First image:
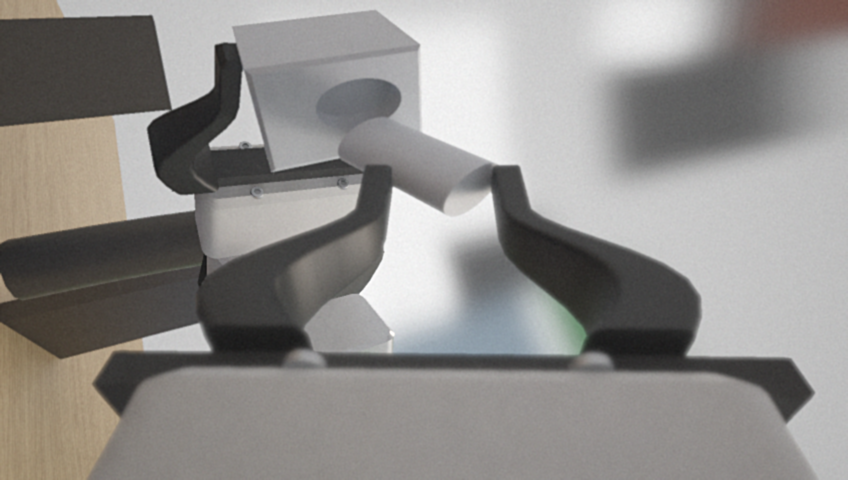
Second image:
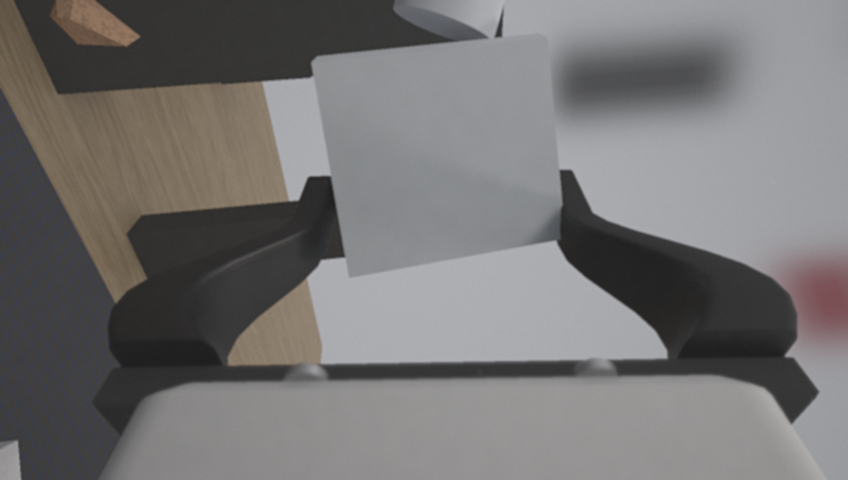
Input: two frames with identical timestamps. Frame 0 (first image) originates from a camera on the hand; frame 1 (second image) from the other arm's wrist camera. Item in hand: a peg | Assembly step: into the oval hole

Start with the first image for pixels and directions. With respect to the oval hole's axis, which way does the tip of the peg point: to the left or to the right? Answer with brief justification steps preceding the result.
Tip at (368, 139)
30 mm back along its center line: (454, 180)
If it were straight, that would be at (407, 198)
The difference has a component of 52.3 px to the right
At about 4.21 px/mm, that's 52.3 / 4.21 = 12.4 mm
Its tail end leans asin(12.4 / 30) = 24° that way, so its tip points to the left
Answer: Left
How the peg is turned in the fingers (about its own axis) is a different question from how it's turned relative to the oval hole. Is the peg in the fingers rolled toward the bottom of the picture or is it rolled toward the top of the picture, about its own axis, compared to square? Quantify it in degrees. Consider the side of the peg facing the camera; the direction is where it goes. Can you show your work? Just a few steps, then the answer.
Across its tip, its midline runs from (366, 121) to (369, 156)
Square in the fingers, that would run from (366, 121) to (369, 156)
So it's rolled about 0°
Answer: 0°
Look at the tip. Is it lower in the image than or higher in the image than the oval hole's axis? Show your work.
Tip at (368, 139), oval hole at (359, 104)
Gap along the axis ≈ 4.4 mm
Pushed straight in, it lands at (363, 132)
Its miss has a component of 28.5 px toward the bottom of the picture
Scale that way ≈ 3.54 px/mm
Offset = 28.5 / 3.54 = 8.1 mm
Answer: Lower
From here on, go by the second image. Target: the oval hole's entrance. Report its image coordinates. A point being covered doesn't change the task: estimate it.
(437, 60)
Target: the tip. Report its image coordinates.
(443, 26)
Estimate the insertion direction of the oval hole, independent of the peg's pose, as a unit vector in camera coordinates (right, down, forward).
[0.14, 0.98, 0.17]
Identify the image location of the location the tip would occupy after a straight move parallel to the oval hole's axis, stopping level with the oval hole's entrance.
(446, 50)
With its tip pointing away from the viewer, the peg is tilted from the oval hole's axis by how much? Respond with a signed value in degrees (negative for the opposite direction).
-7
